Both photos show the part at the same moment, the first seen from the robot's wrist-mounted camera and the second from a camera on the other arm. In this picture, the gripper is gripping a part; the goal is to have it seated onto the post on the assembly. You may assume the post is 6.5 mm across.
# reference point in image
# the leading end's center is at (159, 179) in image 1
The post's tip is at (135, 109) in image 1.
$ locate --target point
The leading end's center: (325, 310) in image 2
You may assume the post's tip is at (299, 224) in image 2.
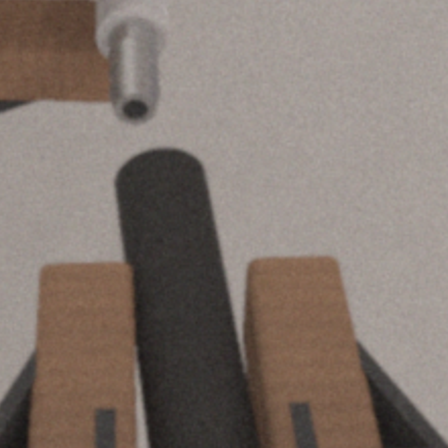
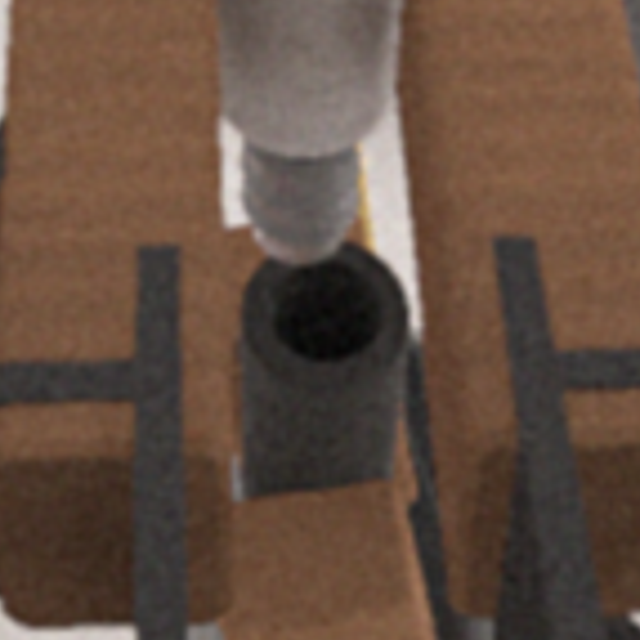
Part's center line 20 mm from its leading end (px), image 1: (183, 320)
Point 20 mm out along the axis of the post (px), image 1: (139, 234)
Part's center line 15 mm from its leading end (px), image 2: (320, 412)
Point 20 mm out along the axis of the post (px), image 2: (294, 400)
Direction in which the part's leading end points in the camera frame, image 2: [-0.01, -0.56, -0.83]
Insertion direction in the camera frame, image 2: [-0.01, -0.62, -0.78]
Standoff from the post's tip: 0.0137 m
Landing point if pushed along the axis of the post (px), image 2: (331, 184)
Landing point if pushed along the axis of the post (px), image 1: (155, 96)
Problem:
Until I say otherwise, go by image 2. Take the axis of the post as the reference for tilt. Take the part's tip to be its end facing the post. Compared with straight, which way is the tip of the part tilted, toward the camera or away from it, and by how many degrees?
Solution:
Toward the camera, 5°
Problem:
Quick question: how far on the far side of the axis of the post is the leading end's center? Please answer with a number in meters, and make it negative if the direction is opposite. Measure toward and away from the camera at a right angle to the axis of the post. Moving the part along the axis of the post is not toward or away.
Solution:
0.0027
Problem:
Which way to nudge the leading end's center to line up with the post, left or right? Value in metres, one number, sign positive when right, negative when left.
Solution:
-0.0017
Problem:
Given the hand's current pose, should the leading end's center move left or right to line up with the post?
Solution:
Left
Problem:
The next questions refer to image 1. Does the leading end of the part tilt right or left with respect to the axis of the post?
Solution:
Left
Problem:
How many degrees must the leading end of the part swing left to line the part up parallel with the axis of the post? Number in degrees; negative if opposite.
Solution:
-5
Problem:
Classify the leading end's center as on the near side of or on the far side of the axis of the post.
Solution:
Near side
